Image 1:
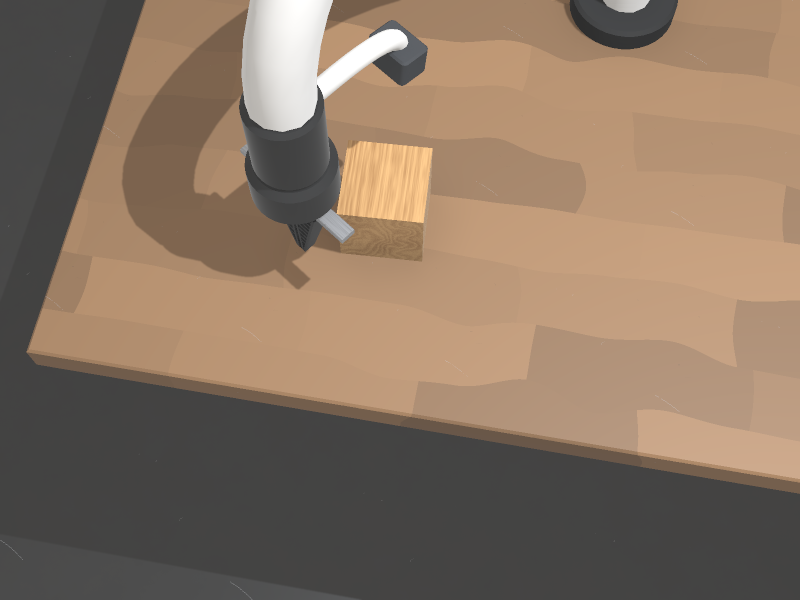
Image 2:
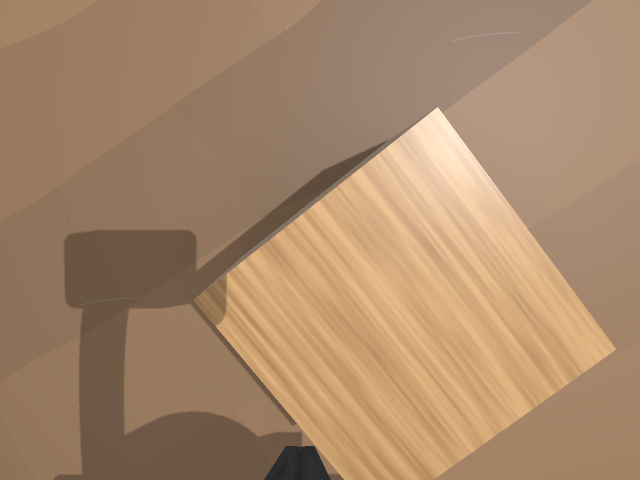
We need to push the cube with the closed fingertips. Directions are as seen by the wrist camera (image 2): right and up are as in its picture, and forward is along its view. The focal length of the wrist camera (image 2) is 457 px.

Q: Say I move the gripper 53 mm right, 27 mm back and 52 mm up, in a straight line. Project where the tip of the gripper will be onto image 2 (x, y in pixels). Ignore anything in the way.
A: (486, 318)

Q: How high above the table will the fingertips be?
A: 34 mm

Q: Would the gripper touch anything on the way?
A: Yes

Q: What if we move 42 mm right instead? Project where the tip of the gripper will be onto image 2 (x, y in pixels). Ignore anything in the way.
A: (425, 459)

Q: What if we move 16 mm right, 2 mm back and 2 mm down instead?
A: (349, 470)
